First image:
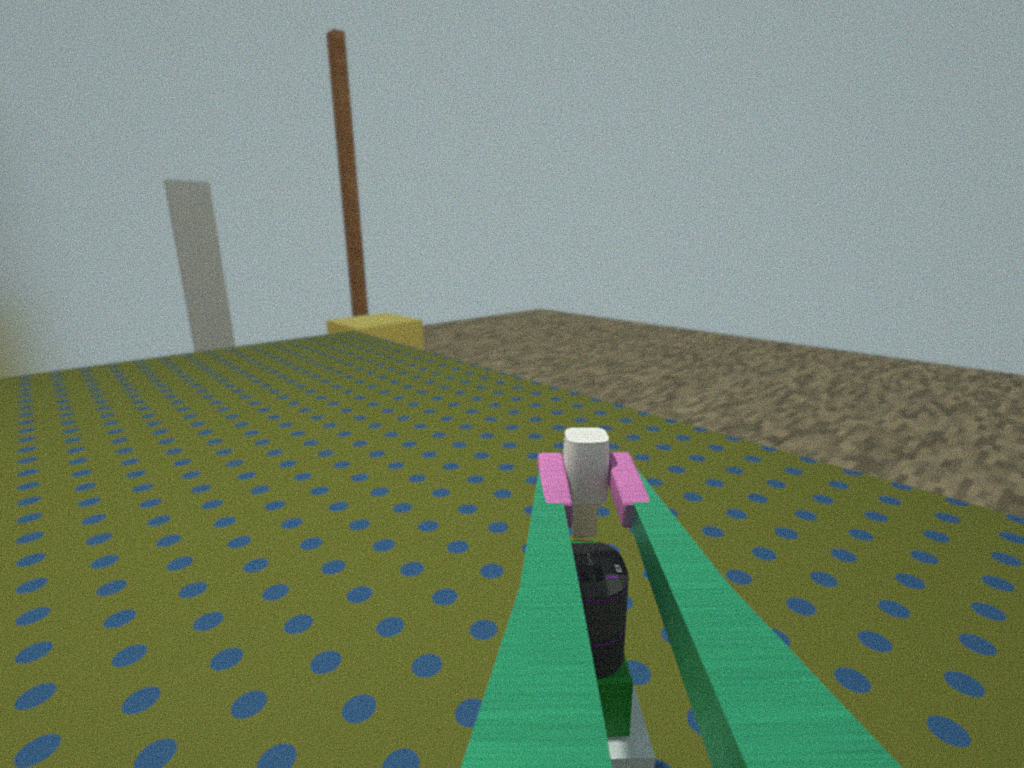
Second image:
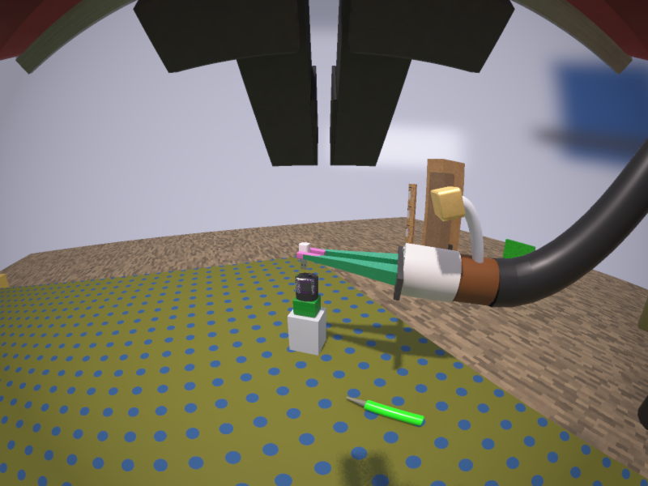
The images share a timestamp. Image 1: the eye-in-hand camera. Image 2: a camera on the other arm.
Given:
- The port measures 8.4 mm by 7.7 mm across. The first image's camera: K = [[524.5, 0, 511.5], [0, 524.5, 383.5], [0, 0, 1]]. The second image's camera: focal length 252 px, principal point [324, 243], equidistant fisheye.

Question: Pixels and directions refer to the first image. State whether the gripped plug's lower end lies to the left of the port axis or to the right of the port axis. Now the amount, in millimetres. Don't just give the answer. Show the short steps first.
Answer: Lower end at [583, 531], port at [592, 573]
Gap along the axis ≈ 10.9 mm
Pushed straight in, it lands at [582, 561]
Its miss has a component of 10.4 px to the left
Scale that way ≈ 3.28 px/mm
Offset = 10.4 / 3.28 = 3.2 mm
Answer: left, 3.2 mm

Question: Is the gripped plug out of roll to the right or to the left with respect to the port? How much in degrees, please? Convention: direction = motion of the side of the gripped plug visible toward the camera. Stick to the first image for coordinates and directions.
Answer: left, 1°

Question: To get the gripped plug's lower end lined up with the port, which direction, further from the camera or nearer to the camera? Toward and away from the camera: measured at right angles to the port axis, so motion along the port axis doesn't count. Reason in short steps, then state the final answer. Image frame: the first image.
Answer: The first image: lower end at [583, 531], port at [592, 573]
The second image: lower end at [304, 268], port at [309, 276]
Let g be the gap along the axis, d the offset away from the first image's camera, and s the offset to the right in the first image
s ≈ -3.2 mm
In the first image it looks 12.1 mm out along the axis: 0.81 g + 0.58 d + 0.01 s = 12.1
In the second image it looks -6.4 mm across the axis (right is positive): -0.87 d + 0.49 s = -6.4
Solving: g = 11.0 mm, d = 5.6 mm
Answer: nearer

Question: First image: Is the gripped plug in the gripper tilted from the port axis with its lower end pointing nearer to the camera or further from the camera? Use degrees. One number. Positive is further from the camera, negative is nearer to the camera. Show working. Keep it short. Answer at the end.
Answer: If it were straight, the gripped plug would be seen about 58° from end-on
It's seen about 58° from end-on
Its upper end leans 58 - 58 = 0°
Answer: 0

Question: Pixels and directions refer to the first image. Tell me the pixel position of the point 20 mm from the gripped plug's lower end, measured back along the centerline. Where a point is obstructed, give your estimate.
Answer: [585, 471]

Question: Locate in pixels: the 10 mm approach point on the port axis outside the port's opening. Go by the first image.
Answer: [593, 544]

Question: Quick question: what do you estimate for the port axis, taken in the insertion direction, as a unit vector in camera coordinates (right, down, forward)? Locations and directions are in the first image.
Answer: [0.01, 0.96, 0.28]

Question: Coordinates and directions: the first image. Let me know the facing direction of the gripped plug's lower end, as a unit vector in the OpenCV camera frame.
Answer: [0.01, 0.96, 0.28]

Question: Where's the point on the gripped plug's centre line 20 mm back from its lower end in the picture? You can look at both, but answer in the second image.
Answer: [304, 253]

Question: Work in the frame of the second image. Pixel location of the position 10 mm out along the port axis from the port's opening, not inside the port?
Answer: [309, 269]

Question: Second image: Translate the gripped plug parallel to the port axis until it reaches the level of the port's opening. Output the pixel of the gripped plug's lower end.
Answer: [304, 276]
